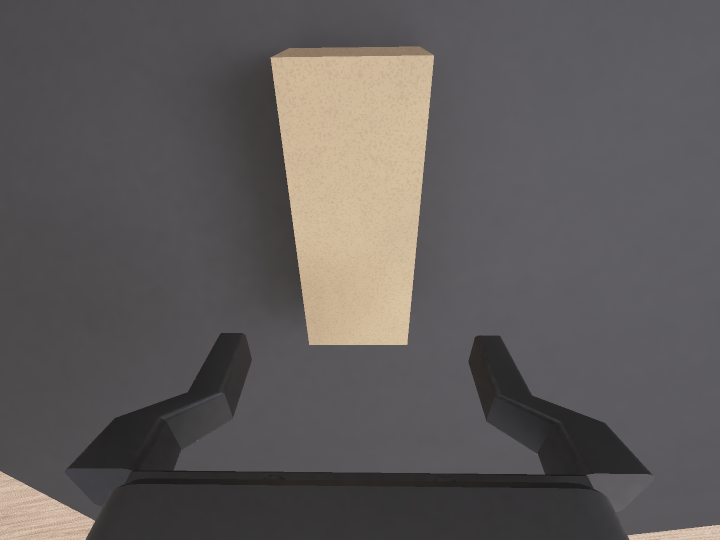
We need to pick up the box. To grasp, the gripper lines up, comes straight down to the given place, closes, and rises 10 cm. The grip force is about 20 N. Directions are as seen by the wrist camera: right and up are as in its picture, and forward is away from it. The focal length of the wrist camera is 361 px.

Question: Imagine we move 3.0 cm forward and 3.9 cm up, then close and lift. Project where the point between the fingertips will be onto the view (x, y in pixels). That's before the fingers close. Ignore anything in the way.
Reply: [359, 240]

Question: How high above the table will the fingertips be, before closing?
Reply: 4.3 cm

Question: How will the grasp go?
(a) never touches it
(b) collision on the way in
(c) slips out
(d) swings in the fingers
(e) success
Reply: a
